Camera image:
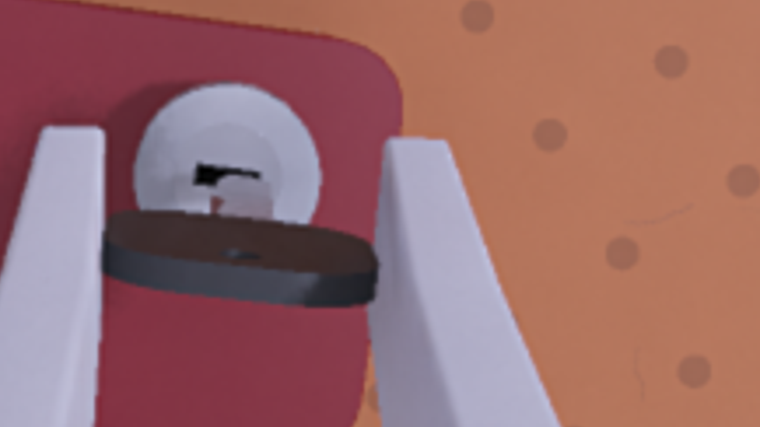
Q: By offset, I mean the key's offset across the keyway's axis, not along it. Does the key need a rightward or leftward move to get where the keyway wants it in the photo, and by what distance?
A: Leftward, 1 mm
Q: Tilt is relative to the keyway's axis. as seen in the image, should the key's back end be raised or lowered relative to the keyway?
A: it should be raised.
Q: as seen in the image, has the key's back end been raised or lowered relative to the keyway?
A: it's been lowered.
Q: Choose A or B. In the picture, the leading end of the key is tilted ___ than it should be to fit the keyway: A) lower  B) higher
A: B
